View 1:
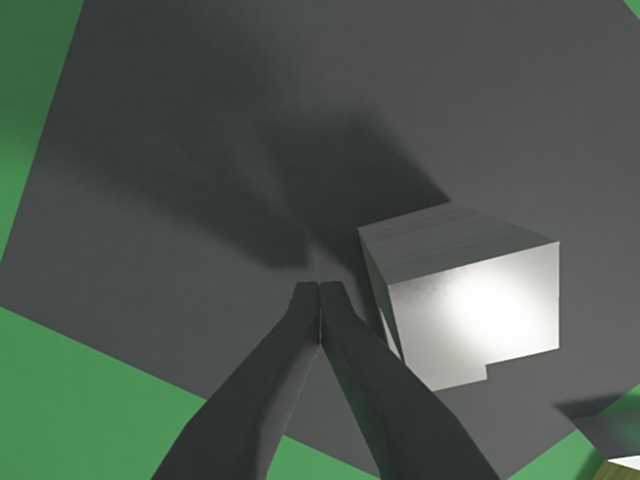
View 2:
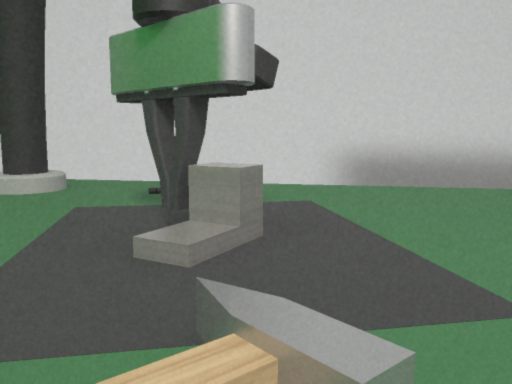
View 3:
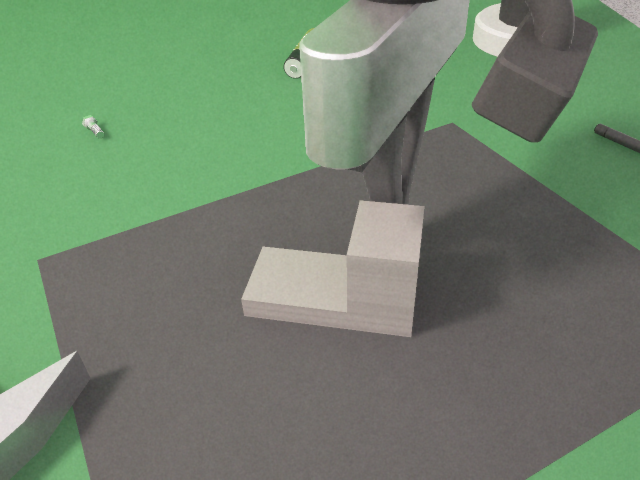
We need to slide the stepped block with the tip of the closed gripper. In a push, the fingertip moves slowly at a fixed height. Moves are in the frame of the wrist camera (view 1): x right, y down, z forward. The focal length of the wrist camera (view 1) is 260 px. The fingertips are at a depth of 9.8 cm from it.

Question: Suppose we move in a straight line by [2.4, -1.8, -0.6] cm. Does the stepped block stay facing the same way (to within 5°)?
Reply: No

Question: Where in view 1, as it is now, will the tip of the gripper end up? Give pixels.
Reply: [386, 251]

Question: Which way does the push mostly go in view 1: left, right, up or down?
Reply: right

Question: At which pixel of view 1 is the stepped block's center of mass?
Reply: [433, 296]

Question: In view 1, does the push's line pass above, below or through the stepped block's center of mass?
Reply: Above it
